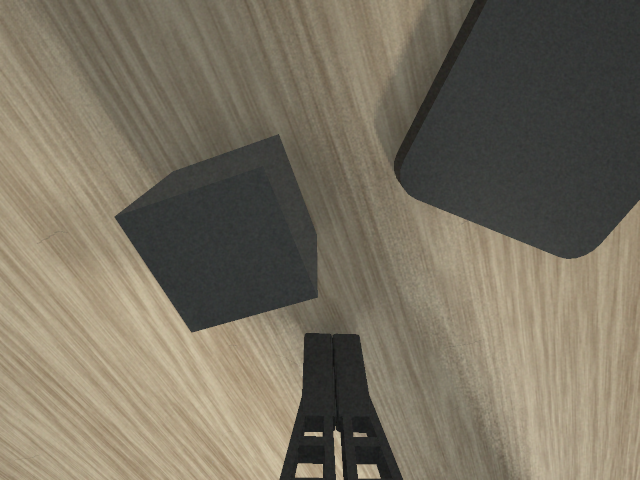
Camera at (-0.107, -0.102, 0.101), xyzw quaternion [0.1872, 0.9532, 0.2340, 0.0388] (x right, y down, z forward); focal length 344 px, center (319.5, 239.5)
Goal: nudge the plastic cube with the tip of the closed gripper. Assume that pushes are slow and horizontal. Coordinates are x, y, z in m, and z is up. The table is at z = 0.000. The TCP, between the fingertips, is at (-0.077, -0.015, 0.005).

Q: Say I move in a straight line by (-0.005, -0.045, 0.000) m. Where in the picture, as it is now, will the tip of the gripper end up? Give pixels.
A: (294, 235)

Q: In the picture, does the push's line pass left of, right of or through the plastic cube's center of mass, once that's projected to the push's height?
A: Right of it

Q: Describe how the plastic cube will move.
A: It slides, and turns counterclockwise by about 5° (seen from above).
